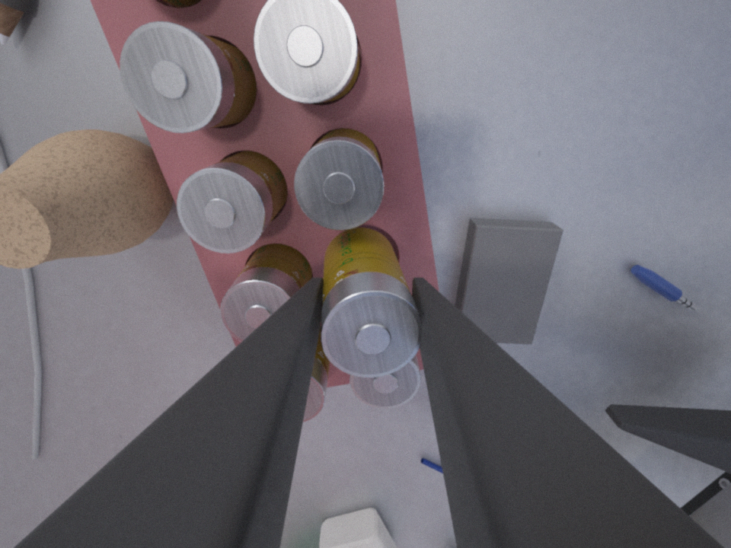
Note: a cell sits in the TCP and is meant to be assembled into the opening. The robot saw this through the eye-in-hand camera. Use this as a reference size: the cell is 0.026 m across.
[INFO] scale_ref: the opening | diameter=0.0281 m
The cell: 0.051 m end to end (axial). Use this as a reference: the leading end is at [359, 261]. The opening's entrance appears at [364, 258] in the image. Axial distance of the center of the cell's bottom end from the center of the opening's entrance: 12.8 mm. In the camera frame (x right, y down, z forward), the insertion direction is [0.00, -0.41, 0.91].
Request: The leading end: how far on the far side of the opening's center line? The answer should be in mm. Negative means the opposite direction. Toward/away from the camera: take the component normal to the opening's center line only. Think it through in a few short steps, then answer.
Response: Leading end at [359, 261], opening at [364, 258]
Gap along the axis ≈ 12.8 mm
Pushed straight in, it lands at [360, 248]
Its miss has a component of 9.8 px toward the camera
Scale that way ≈ 2.33 px/mm
Offset = 9.8 / 2.33 = 4.2 mm
So: -4.2

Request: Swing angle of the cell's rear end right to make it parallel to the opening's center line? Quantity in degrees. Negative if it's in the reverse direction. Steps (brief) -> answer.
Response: Leading end at [359, 261]
50 mm back along its center line: [372, 337]
If it were straight, that would be at [357, 337]
The difference has a component of 15.0 px right
At about 3.98 px/mm, that's 15.0 / 3.98 = 3.8 mm
Its rear end leans asin(3.8 / 50) = 4° that way, so its leading end points left
So: -4

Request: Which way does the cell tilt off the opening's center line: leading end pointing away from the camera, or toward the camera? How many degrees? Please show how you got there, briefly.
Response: If it were straight, the cell would be seen about 23° from end-on
It's seen about 23° from end-on
Its rear end leans 23 - 23 = 0°
So: 0 degrees

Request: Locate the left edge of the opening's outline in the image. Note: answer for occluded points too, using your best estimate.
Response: [329, 258]

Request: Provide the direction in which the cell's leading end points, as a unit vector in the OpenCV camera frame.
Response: [-0.08, -0.41, 0.91]

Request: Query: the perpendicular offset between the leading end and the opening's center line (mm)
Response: 4.7
